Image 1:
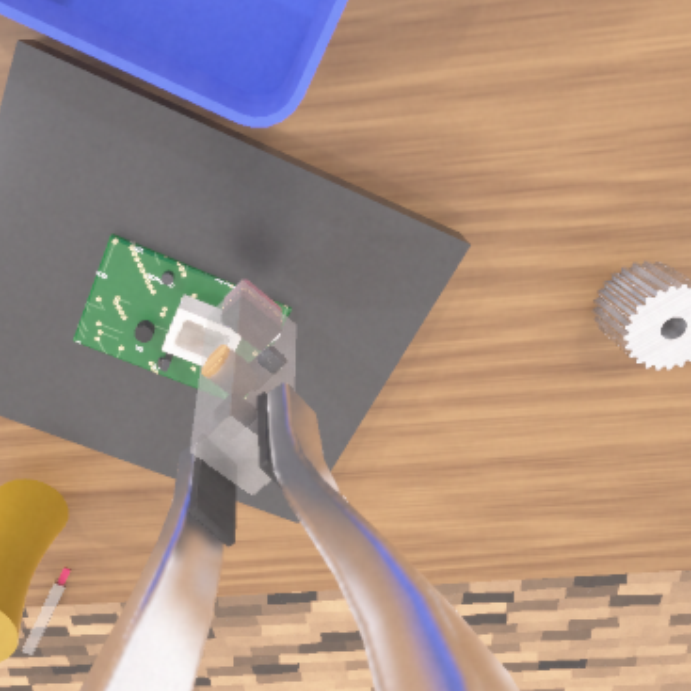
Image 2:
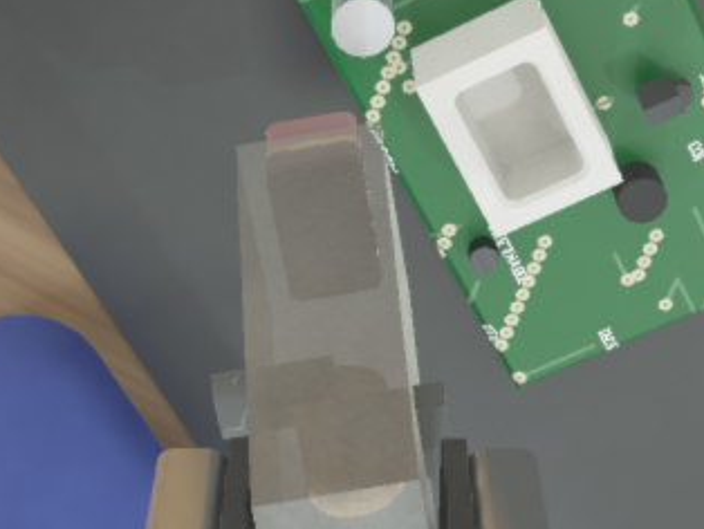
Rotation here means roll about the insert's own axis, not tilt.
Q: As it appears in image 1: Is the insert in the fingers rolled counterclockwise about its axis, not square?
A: yes

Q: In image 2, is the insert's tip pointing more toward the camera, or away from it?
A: away
